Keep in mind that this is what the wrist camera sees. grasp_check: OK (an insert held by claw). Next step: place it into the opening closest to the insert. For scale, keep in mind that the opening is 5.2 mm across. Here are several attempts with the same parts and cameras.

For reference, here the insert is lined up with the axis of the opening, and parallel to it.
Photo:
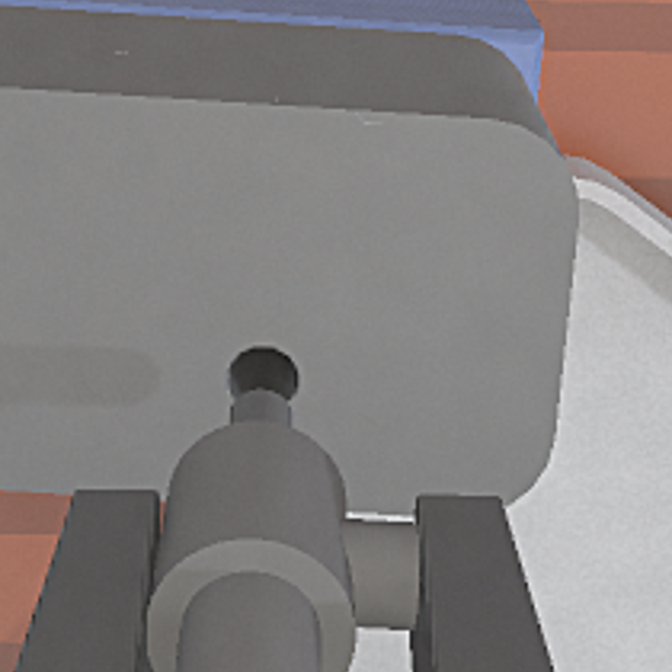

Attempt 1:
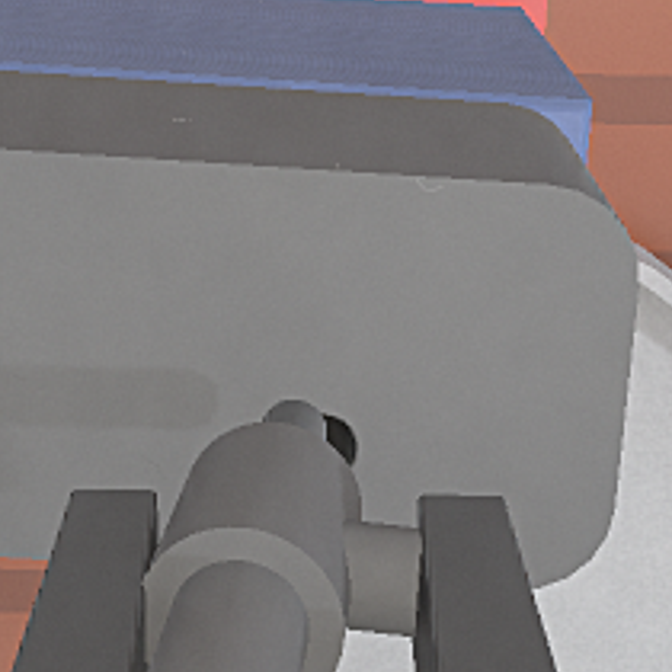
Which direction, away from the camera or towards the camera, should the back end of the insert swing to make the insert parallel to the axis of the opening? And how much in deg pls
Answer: 0°
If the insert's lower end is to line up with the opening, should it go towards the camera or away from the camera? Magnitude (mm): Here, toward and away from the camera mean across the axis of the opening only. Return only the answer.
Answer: Away, 3.6 mm
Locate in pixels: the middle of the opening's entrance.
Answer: (320, 449)
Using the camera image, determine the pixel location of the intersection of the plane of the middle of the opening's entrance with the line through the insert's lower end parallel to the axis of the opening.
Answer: (294, 402)
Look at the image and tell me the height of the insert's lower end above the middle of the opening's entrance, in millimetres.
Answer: 4.7 mm

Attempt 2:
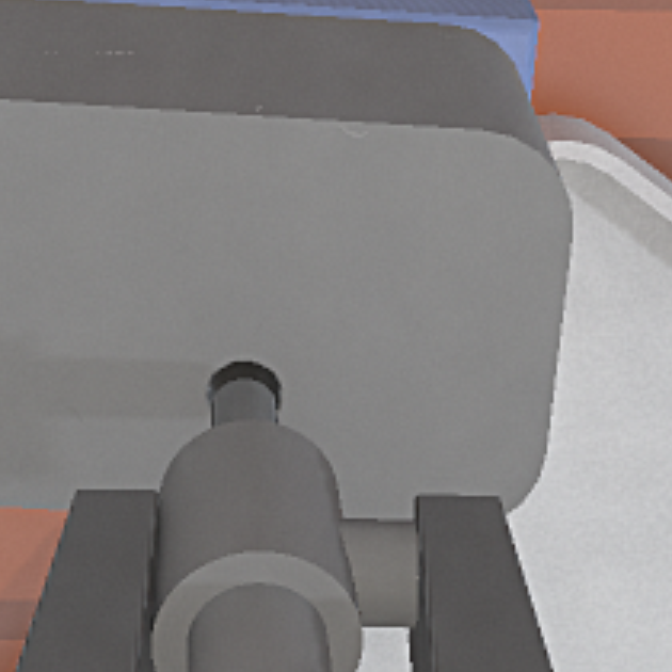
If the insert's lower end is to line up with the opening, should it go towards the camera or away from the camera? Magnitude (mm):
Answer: Away, 0.3 mm
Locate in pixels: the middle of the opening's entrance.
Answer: (244, 395)
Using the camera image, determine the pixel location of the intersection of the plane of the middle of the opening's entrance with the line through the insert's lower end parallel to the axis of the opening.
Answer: (244, 391)
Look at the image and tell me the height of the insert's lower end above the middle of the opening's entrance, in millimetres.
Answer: 2.3 mm

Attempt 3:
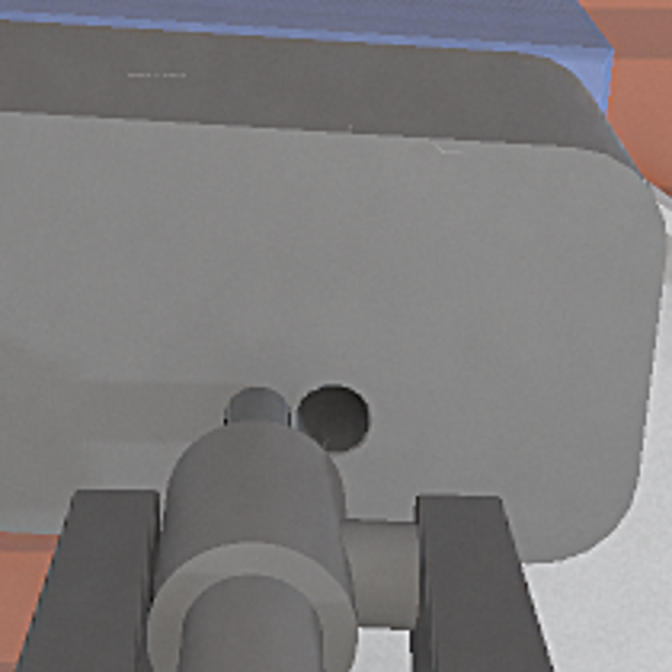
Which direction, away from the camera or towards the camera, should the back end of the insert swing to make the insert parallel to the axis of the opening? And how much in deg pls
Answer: 0°
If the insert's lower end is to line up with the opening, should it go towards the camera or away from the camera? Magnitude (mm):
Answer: Away, 0.5 mm
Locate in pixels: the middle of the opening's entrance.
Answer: (332, 420)
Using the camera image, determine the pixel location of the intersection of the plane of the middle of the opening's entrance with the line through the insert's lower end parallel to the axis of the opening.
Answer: (257, 414)
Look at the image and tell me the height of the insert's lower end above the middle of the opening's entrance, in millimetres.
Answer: 0.2 mm

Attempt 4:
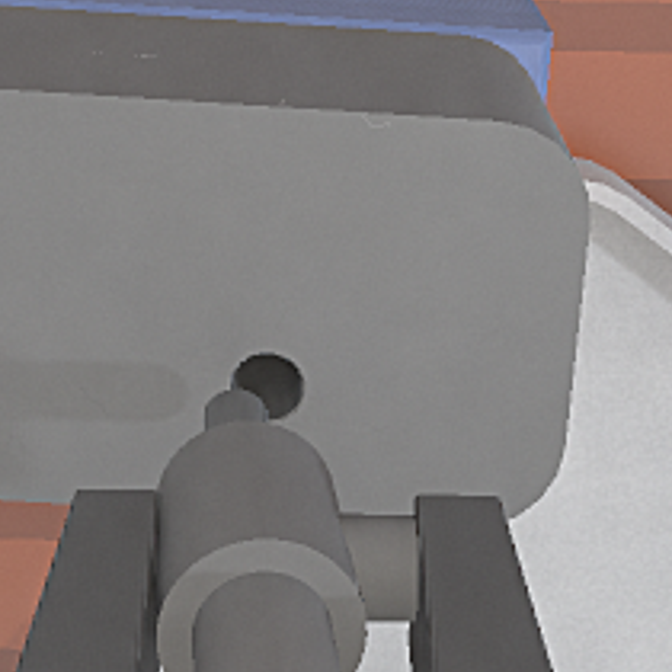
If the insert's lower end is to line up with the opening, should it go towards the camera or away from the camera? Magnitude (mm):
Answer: Towards, 0.6 mm
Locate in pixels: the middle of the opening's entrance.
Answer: (266, 388)
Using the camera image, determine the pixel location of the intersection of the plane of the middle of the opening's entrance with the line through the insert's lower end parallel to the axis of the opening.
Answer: (236, 394)
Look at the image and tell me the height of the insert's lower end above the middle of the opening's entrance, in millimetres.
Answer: 3.8 mm

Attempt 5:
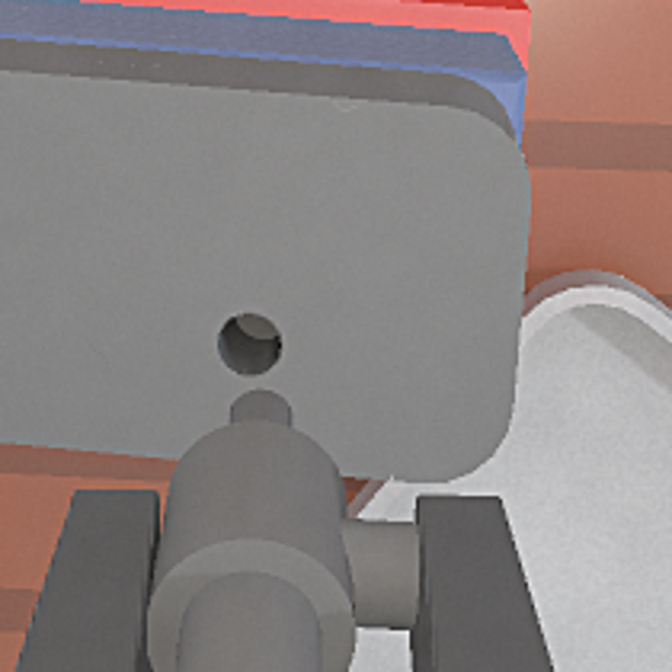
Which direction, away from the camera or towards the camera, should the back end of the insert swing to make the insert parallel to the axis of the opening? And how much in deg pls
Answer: Towards, 7°
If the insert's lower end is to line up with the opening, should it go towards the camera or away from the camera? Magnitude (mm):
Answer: Away, 1.3 mm
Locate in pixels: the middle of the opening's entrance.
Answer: (249, 345)
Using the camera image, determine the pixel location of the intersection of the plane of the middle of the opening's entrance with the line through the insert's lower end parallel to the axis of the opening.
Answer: (285, 342)
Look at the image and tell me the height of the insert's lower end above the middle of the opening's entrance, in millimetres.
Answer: 20.6 mm

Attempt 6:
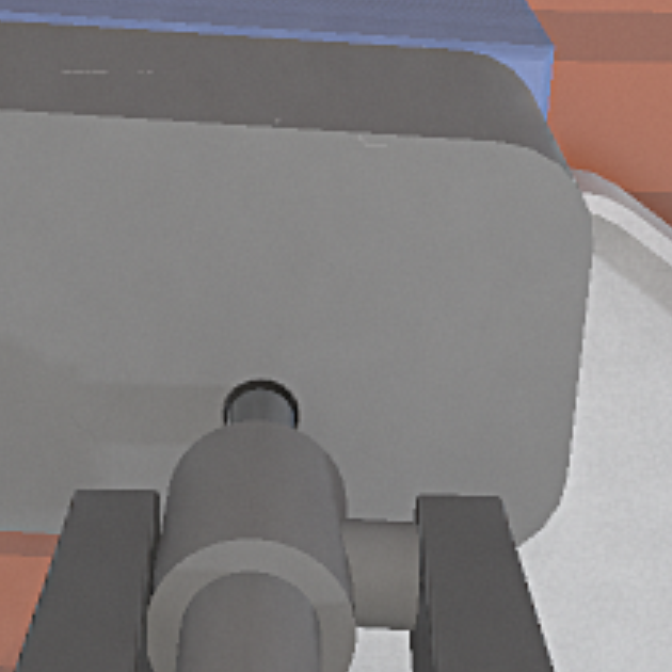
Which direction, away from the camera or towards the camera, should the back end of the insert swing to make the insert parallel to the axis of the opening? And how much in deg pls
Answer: 0°
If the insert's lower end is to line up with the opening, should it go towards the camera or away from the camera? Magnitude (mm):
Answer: Towards, 0.1 mm
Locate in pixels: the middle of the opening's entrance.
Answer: (260, 415)
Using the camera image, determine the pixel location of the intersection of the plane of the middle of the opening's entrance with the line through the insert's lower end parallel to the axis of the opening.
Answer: (260, 417)
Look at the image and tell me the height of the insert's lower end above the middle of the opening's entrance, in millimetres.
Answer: 0.2 mm

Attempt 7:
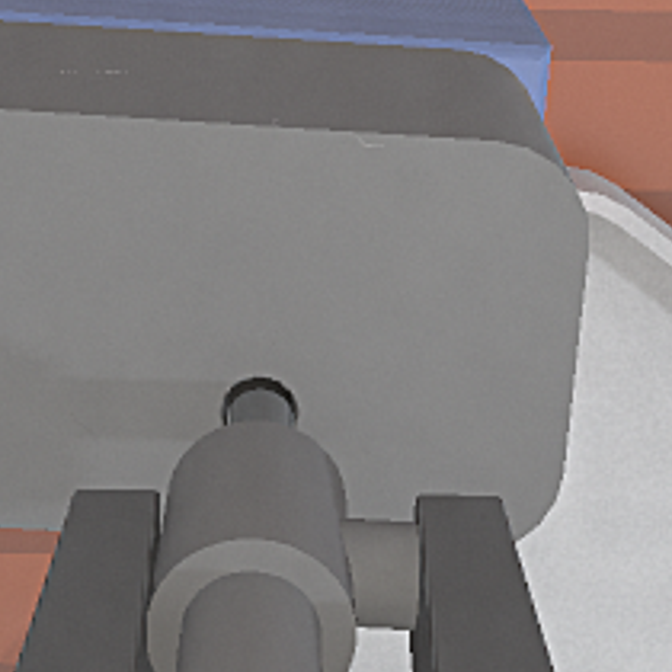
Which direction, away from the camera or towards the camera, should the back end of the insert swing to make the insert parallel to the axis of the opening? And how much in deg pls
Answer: 0°
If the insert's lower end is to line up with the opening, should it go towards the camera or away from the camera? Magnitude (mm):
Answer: 0.0 mm
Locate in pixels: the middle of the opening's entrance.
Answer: (259, 412)
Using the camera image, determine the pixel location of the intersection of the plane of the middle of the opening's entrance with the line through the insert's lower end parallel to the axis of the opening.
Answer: (260, 412)
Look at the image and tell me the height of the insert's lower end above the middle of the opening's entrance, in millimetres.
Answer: 0.9 mm
